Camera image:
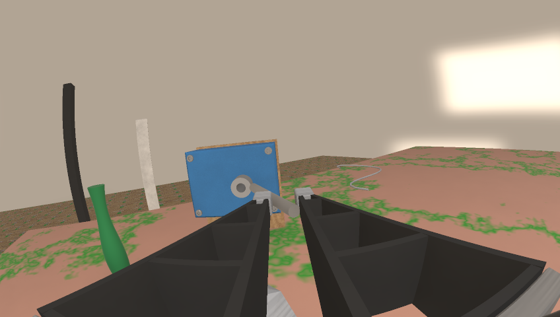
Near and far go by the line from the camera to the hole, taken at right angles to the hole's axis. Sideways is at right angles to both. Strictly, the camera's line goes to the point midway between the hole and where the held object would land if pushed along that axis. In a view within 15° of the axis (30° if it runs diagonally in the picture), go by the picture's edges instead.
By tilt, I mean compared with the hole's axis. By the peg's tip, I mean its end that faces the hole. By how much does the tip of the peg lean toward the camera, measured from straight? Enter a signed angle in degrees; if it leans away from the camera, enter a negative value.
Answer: -15°
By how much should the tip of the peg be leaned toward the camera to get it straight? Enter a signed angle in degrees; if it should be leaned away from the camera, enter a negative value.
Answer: 15°
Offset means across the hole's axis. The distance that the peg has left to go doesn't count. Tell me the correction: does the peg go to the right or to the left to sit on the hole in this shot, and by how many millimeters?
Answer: To the left, 8.3 millimeters
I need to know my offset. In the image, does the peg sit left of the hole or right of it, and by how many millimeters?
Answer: Right of it, 8.3 mm
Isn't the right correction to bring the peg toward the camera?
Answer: No
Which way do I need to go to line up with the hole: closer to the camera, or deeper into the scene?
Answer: Deeper into the scene.
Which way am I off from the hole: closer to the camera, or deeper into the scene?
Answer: Closer to the camera.
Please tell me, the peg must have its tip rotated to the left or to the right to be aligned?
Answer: To the right.
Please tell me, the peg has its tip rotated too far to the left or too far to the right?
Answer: Too far to the left.
